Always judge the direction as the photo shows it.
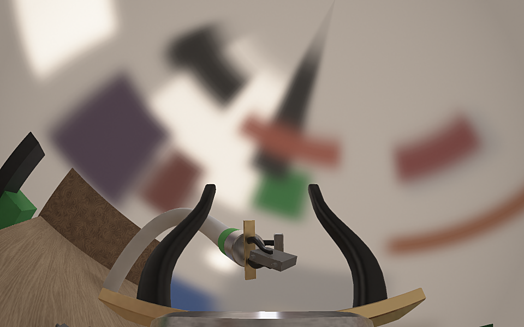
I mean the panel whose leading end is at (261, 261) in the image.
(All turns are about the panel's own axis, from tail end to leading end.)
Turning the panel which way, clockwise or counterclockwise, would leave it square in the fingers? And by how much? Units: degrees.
counterclockwise, 10.6°
